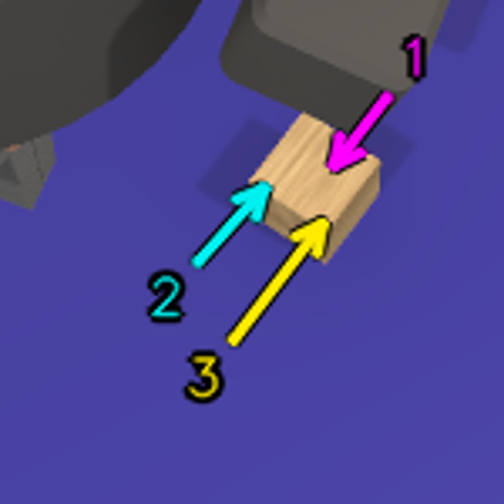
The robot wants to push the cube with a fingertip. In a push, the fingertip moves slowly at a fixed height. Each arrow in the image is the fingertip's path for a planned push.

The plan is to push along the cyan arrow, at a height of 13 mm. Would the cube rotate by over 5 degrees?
Yes.
